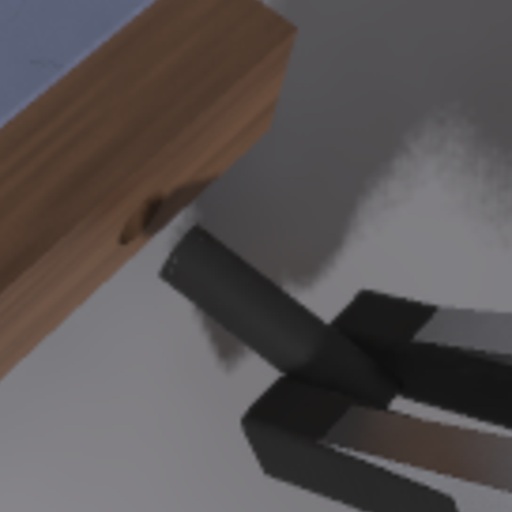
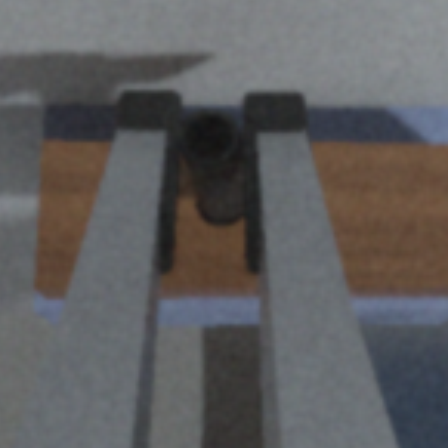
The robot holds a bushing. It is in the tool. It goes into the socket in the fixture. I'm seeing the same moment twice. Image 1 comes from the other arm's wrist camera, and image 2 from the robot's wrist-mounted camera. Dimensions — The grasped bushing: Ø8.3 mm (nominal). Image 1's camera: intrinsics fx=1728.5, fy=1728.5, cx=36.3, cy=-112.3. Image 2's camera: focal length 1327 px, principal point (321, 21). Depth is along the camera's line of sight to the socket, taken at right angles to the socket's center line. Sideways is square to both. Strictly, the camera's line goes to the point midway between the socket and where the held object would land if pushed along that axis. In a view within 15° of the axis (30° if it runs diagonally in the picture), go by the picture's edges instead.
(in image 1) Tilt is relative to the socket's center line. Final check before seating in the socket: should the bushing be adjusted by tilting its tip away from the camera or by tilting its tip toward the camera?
It should be adjusted by tilting its tip 6° away from the camera.
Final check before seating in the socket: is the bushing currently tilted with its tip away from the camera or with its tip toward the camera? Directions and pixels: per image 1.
It is tilted with its tip 6° toward the camera.
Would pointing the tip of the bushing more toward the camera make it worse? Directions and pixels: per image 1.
Yes
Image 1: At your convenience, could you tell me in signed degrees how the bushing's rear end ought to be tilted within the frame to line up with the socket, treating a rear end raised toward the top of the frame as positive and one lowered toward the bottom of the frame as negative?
-2°
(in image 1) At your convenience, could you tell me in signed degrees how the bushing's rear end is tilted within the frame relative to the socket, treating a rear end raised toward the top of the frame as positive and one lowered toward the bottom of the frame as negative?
+2°
